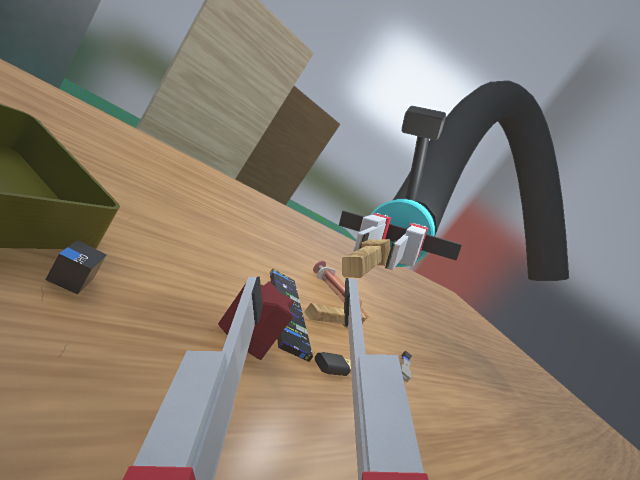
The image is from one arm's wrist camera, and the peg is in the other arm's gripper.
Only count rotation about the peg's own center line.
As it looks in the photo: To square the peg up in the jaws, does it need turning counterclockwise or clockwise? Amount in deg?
clockwise, 17°
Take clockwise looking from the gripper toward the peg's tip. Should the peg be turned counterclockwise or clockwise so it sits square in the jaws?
counterclockwise
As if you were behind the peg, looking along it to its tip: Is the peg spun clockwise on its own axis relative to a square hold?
yes
